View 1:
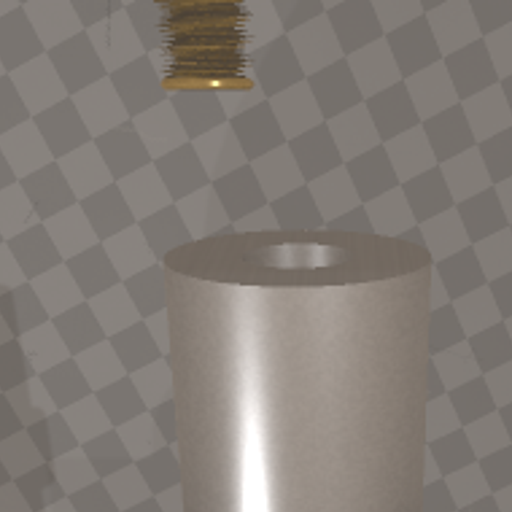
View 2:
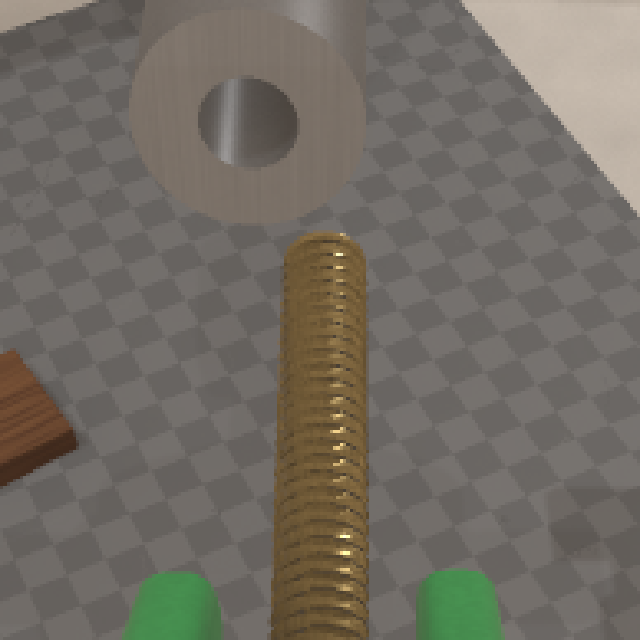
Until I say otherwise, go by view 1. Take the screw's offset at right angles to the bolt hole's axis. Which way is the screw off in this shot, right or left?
It's off to the left.

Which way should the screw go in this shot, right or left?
It should go right.

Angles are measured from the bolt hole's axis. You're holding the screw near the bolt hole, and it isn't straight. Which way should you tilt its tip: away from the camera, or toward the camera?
away

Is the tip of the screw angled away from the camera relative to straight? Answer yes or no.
no

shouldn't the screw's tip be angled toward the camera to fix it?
no

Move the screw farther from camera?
No
